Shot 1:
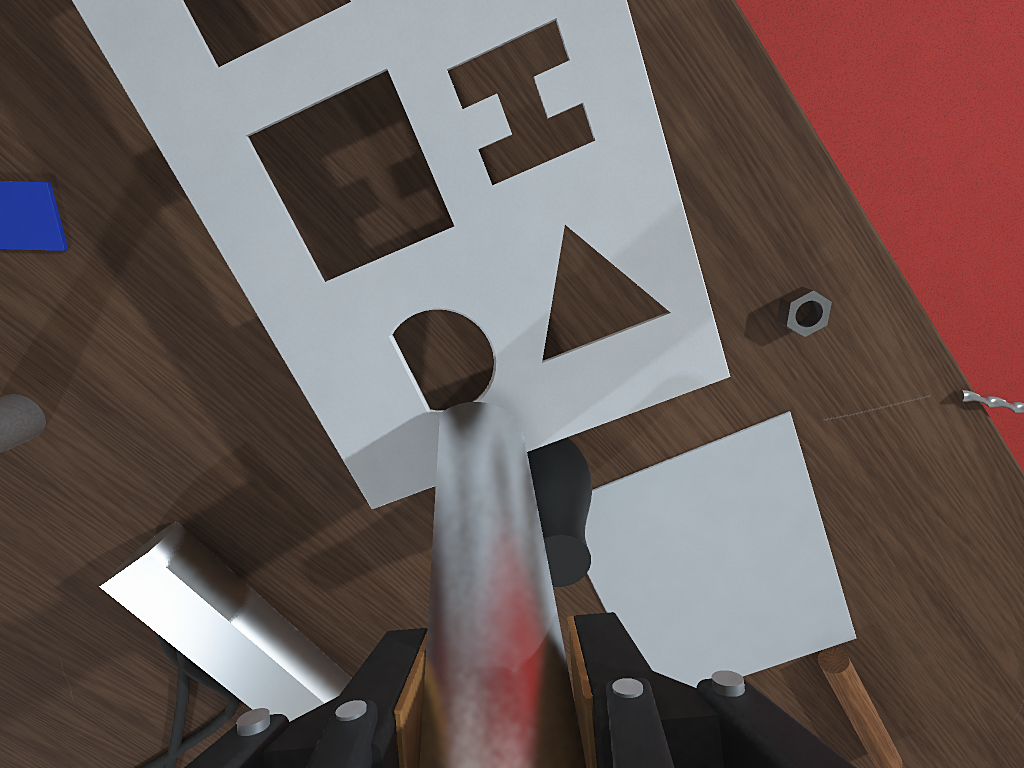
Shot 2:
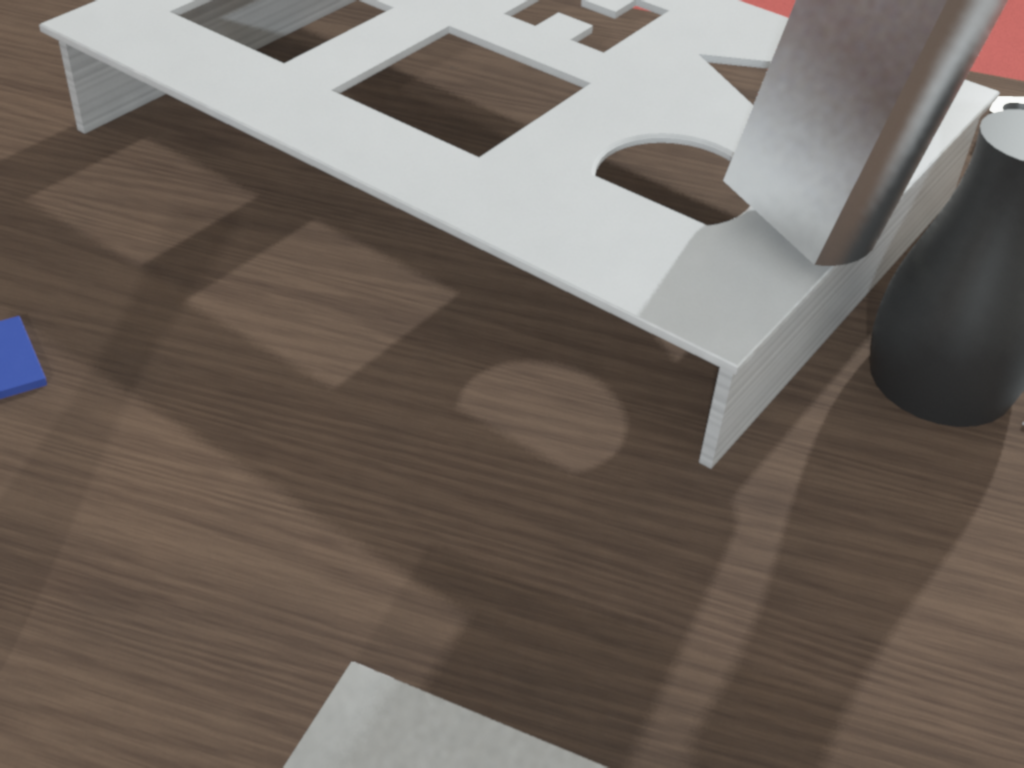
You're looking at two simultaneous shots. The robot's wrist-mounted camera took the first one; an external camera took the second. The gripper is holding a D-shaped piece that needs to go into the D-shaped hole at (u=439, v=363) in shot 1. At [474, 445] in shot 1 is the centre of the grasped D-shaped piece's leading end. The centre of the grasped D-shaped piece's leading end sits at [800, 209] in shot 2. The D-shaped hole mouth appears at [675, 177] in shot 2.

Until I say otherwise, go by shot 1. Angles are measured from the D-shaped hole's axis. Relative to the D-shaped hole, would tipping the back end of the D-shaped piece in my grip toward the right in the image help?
No
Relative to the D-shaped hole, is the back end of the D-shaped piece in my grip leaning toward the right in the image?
Yes
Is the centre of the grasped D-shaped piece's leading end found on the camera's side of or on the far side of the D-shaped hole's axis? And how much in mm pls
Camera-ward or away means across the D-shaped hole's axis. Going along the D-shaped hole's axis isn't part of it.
25.8 mm to the far side
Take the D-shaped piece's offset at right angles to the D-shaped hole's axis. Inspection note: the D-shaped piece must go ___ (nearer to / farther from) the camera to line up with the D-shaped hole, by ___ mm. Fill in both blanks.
Nearer to, 25.8 mm
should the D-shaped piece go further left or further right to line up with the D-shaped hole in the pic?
further left
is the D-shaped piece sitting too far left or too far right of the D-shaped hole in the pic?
too far right
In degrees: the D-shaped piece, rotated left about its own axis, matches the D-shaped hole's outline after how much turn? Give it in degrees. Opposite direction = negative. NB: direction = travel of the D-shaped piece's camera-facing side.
17.0
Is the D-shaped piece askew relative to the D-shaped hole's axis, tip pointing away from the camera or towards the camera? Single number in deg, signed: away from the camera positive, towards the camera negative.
-7.6
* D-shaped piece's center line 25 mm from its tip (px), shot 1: [476, 491]
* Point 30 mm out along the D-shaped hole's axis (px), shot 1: [428, 395]
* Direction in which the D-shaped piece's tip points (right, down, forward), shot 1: [-0.09, -0.48, 0.87]
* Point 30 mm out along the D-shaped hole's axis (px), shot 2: [694, 60]
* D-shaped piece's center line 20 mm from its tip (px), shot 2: [834, 136]
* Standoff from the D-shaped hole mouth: 5.4 mm
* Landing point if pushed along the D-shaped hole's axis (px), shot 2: [795, 229]
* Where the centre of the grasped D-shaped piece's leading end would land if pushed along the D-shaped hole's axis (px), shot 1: [475, 438]
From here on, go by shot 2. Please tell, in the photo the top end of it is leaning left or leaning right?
right
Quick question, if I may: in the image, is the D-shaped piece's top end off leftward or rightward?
It is off 9.0° rightward.
